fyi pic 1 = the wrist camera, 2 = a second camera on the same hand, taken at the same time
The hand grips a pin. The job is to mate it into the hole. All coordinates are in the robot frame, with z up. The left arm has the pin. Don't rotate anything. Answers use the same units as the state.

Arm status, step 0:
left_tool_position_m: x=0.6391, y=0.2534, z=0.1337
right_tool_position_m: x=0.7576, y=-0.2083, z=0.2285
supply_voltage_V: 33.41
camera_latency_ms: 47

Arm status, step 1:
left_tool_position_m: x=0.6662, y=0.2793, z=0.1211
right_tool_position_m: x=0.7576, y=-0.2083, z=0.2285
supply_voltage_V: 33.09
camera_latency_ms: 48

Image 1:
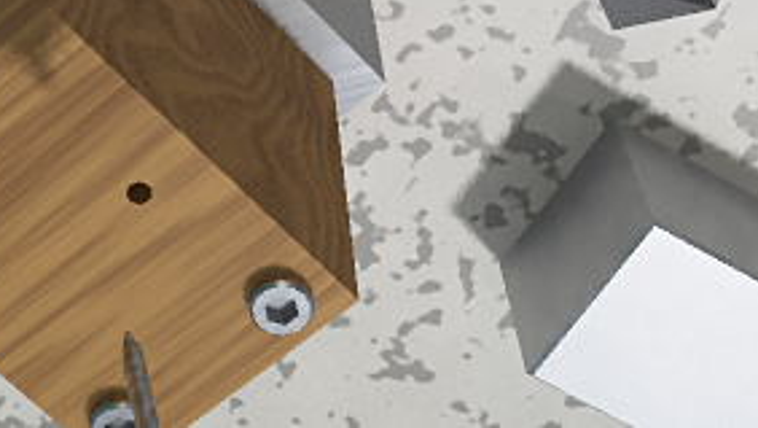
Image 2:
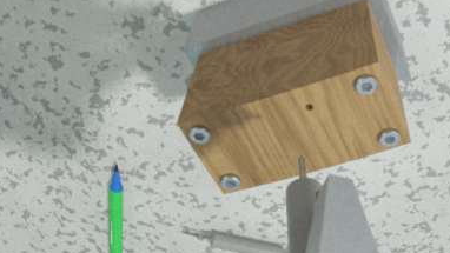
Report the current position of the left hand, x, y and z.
x=0.6662, y=0.2793, z=0.1211
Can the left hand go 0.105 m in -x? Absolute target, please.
x=0.5612, y=0.2793, z=0.1211
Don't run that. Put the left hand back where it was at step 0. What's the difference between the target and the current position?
x=-0.0271, y=-0.0259, z=0.0126
